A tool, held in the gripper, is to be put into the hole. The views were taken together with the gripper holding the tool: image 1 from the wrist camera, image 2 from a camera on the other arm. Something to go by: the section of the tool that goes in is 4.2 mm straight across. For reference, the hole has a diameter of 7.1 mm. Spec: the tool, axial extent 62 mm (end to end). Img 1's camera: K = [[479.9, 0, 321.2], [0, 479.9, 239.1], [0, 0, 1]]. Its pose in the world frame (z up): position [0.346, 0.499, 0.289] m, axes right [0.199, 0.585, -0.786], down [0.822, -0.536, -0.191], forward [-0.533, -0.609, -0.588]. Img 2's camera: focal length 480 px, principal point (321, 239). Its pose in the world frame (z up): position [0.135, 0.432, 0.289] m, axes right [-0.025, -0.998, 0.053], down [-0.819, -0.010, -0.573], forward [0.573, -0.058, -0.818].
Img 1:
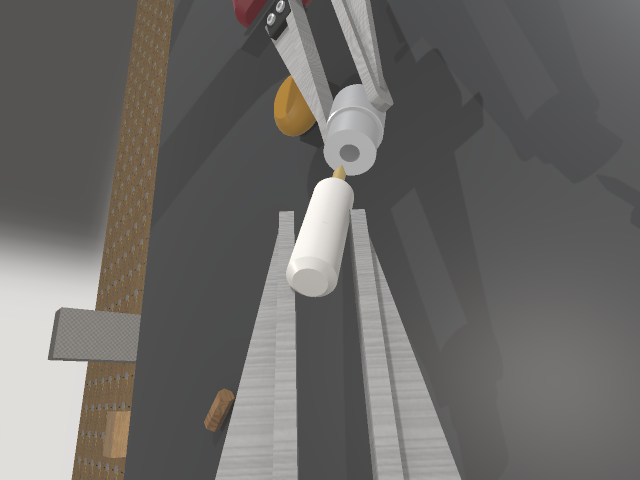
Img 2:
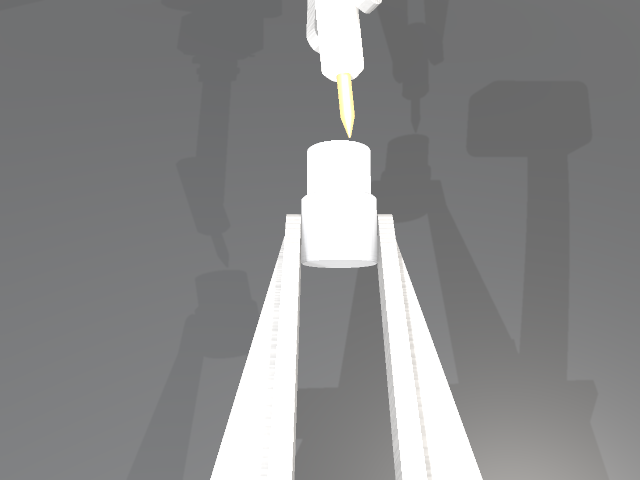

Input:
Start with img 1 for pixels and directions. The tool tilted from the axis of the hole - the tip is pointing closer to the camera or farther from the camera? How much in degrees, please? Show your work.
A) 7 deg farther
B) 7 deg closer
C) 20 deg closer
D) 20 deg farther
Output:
Tip at (341, 165)
50 mm back along its center line: (318, 252)
If it were straight, that would be at (317, 269)
The difference has a component of 15.7 px closer to the camera
At about 2.69 px/mm, that's 15.7 / 2.69 = 5.8 mm
Its rear end leans asin(5.8 / 50) = 7° that way, so its tip points farther from the camera
=> A

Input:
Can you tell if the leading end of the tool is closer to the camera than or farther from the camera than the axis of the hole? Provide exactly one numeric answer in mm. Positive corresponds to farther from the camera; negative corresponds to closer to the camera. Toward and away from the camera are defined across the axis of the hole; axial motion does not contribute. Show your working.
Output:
Img 1: tip at (341, 165), hole at (349, 153)
Img 2: tip at (349, 137), hole at (338, 151)
Let g be the gap along the axis, d the offset away from img 1's camera, and s the offset to the right in img 1
s ≈ -1.7 mm
In img 1 it looks 4.7 mm out along the axis: 0.53 g + 0.85 d + 0.01 s = 4.7
In img 2 it looks 4.1 mm out along the axis: 0.94 g - 0.18 d - 0.29 s = 4.1
Solving: g = 4.4 mm, d = 2.8 mm
=> 2.8

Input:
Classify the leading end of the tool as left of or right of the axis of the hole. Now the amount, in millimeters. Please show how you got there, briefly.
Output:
Tip at (341, 165), hole at (349, 153)
Gap along the axis ≈ 4.4 mm
Pushed straight in, it lands at (343, 159)
Its miss has a component of 4.8 px left
Scale that way ≈ 2.88 px/mm
Offset = 4.8 / 2.88 = 1.7 mm
=> Left, 1.7 mm

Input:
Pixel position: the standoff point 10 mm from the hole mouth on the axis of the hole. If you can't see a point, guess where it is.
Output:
(346, 169)

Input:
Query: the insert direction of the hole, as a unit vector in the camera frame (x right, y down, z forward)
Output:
[0.16, -0.66, 0.73]

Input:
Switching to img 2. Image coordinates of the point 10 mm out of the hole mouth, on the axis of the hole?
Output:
(338, 119)

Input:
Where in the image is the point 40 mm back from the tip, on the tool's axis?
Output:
(336, 7)

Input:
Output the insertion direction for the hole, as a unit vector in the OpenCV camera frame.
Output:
[0.00, 0.99, -0.17]

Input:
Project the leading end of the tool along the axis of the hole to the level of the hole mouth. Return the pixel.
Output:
(349, 151)
